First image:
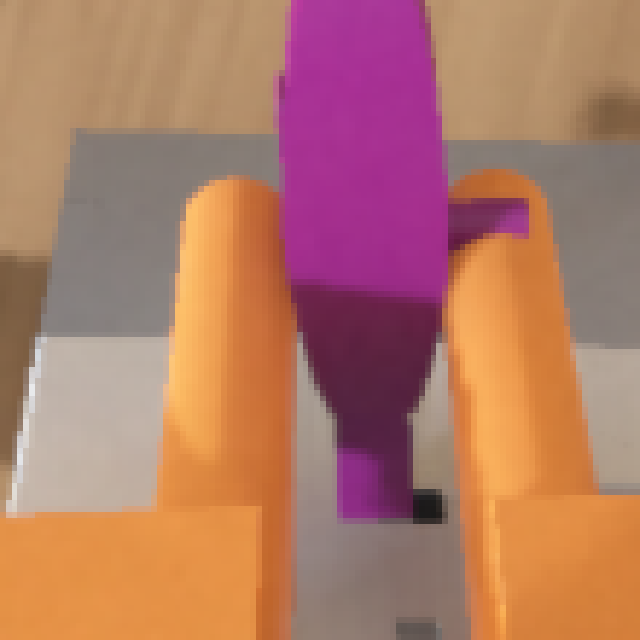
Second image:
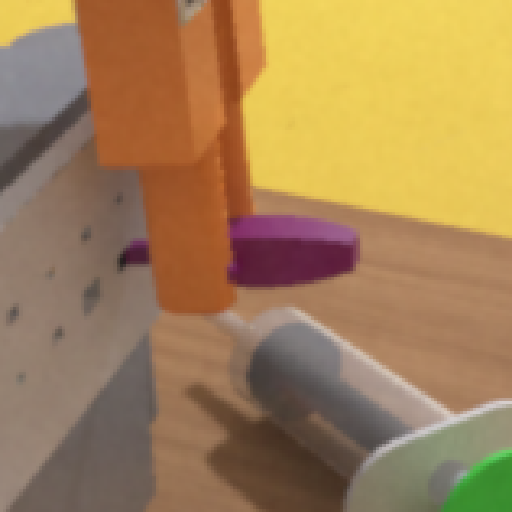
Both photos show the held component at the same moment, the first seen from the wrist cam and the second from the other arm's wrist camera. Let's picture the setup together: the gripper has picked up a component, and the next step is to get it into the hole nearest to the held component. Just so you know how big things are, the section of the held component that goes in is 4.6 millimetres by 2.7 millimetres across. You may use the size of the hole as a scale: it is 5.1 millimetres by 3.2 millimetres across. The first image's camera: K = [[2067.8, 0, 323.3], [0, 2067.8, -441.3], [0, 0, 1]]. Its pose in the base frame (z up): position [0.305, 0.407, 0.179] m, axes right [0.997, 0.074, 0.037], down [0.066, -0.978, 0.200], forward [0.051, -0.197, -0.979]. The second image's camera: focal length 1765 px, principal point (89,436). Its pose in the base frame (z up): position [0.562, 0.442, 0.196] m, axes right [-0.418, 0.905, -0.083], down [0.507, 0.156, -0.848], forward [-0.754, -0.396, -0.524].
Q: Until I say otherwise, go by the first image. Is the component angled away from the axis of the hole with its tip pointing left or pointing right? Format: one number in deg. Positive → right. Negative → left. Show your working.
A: Tip at (376,504)
30 mm back along its center line: (360,73)
If it were straight, that would be at (402,52)
The difference has a component of 40.2 px left
At about 17.14 px/mm, that's 40.2 / 17.14 = 2.3 mm
Its rear end leans asin(2.3 / 30) = 4° that way, so its tip points right
Final answer: 4
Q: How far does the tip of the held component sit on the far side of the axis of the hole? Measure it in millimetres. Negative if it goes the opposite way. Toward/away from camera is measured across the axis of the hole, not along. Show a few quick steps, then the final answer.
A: The first image: tip at (376,504), hole at (404,505)
The second image: tip at (129,252), hole at (123,259)
Let g be the gap along the axis, d the offset away from the first image's camera, and s the offset to the right in the first image
s ≈ -1.7 mm
In the first image it looks -0.1 mm out along the axis: 0.81 g + 0.59 d = -0.1
In the second image it looks -1.3 mm across the axis (down is positive): 0.93 d + 0.38 s = -1.3
Solving: g = 0.4 mm, d = -0.7 mm
Final answer: -0.7
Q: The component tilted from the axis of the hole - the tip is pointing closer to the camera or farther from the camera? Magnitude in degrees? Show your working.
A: Tip at (376,504)
30 mm back along its center line: (360,73)
If it were straight, that would be at (402,52)
The difference has a component of 20.1 px closer to the camera
At about 7.46 px/mm, that's 20.1 / 7.46 = 2.7 mm
Its rear end leans asin(2.7 / 30) = 5° that way, so its tip points farther from the camera
Final answer: Farther, 5°
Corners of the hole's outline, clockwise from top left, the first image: (361,488), (442,489), (447,522), (364,521)
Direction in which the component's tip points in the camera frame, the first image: [0.04, 0.96, 0.28]
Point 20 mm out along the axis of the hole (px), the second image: (236,272)
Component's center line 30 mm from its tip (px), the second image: (303,251)
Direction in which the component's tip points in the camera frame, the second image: [-0.94, -0.03, 0.35]
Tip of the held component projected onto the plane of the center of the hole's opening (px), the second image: (127,252)
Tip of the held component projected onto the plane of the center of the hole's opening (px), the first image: (375,510)
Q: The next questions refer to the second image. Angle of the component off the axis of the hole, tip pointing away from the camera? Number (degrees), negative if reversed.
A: -2
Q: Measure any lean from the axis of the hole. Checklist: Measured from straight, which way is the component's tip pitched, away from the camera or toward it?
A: The tip is pitched 2° toward the camera.
